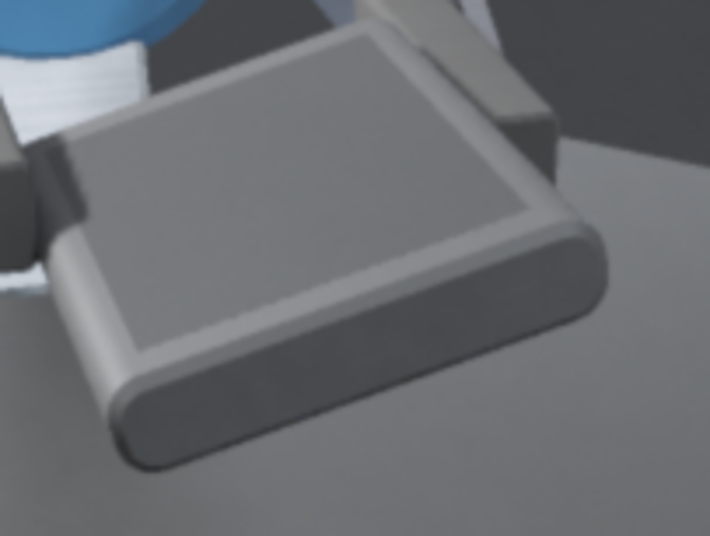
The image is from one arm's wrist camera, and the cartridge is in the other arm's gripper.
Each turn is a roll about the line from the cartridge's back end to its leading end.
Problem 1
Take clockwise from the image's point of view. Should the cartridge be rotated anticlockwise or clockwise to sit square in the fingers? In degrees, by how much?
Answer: 14° clockwise
